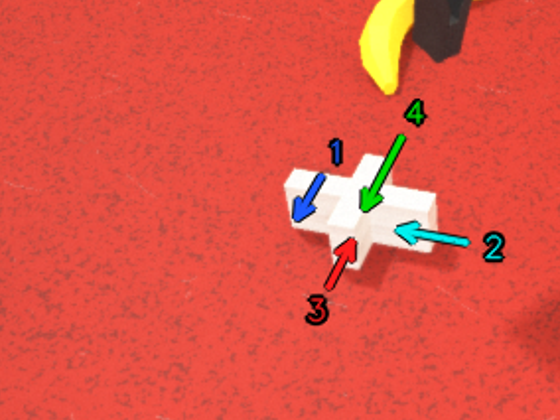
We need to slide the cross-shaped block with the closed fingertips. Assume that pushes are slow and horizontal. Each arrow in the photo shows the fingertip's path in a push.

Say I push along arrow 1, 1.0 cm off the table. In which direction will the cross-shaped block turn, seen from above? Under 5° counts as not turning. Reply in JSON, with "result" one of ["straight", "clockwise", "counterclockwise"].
{"result": "counterclockwise"}
